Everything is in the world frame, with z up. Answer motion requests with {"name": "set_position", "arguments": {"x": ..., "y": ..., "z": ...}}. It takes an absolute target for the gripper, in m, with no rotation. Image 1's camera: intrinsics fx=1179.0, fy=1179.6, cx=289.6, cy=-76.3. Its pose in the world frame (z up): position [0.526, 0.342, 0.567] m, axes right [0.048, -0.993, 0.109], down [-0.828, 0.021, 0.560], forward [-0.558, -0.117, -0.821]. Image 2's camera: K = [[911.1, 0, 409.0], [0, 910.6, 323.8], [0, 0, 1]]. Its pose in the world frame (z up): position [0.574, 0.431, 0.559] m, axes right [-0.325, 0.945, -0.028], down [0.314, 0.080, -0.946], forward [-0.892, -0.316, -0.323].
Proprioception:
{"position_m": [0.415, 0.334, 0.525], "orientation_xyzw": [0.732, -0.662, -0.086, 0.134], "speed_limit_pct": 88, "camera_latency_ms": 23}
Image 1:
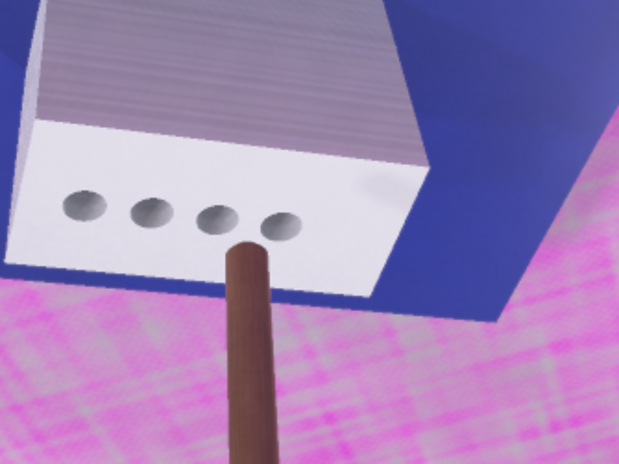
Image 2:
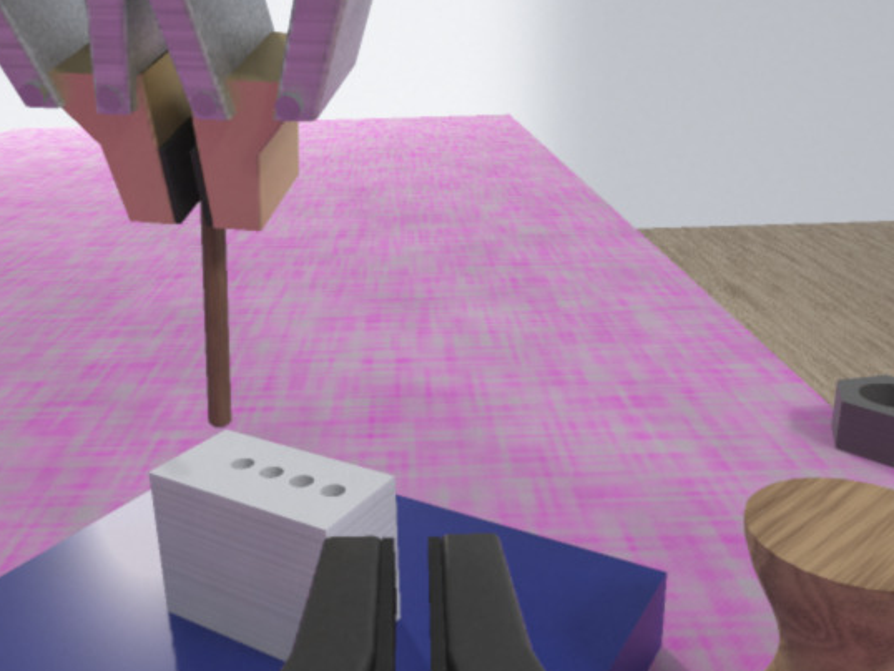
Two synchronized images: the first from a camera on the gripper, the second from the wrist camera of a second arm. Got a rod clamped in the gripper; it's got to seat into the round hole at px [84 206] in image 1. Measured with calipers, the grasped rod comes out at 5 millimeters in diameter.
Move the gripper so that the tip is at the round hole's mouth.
{"name": "set_position", "arguments": {"x": 0.402, "y": 0.354, "z": 0.505}}

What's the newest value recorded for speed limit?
88%

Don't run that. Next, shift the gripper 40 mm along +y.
{"name": "set_position", "arguments": {"x": 0.415, "y": 0.374, "z": 0.525}}
